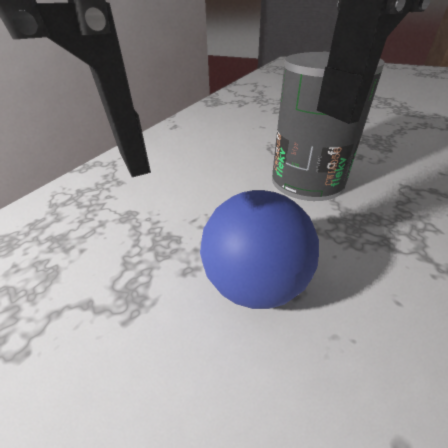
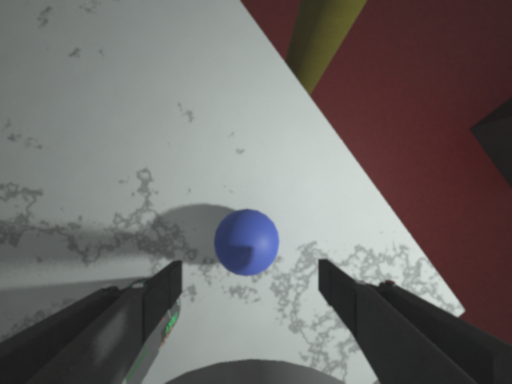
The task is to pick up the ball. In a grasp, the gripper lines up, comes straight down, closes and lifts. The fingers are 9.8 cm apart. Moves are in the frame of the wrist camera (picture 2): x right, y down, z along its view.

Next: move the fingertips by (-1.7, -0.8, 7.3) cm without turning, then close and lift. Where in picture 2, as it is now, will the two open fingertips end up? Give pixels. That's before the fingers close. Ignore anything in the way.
(192, 240) and (281, 239)

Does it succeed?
Yes

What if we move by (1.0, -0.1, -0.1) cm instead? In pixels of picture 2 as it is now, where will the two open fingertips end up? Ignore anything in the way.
(196, 275) and (331, 273)

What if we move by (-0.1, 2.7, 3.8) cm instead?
(197, 287) and (303, 285)
